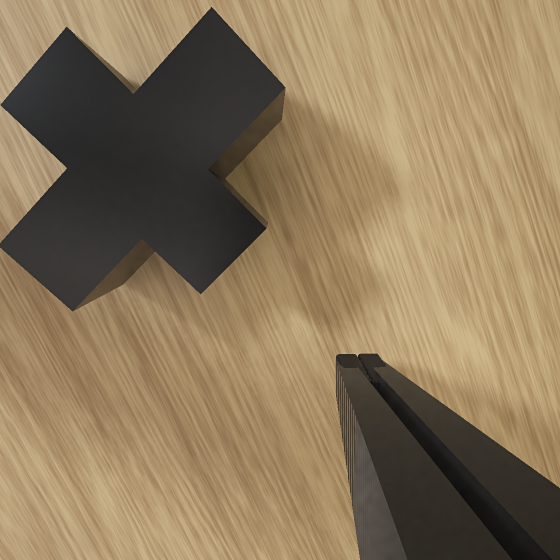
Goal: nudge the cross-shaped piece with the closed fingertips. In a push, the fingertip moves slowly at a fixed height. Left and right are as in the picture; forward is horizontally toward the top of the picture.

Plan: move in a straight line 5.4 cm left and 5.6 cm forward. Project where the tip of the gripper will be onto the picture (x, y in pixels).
(174, 189)

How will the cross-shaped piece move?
It slides along with almost no turn.
